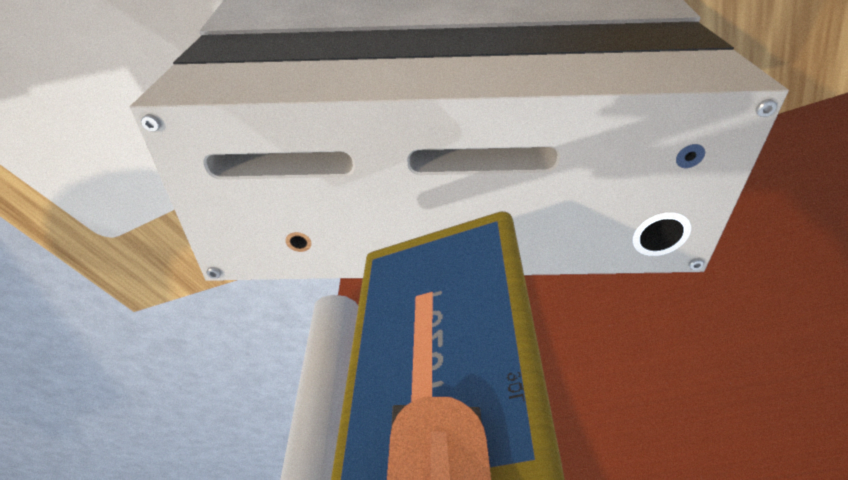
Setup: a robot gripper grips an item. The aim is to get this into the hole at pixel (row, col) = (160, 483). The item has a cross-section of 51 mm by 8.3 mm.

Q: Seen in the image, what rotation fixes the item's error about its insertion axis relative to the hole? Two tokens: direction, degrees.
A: clockwise 21

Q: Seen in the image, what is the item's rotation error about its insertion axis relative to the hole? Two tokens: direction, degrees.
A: anticlockwise 21

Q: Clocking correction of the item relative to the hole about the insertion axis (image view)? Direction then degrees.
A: CW 21 deg

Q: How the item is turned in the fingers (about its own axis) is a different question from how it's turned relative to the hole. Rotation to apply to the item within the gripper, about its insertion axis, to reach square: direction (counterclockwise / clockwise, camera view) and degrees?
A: clockwise, 25°

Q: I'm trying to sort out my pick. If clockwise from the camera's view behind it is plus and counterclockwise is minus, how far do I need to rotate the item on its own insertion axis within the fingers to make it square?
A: 25°

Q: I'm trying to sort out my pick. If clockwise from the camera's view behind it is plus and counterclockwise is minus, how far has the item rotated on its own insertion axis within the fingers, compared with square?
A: -25°

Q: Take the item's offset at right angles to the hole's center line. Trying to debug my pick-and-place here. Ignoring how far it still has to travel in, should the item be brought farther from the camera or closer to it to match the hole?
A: Closer

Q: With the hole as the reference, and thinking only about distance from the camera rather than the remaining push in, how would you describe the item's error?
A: Further from the camera than the target

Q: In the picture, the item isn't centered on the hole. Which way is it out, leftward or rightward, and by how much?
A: Leftward, 18.0 mm

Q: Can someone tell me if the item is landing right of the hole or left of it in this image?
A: It's landing left of it.
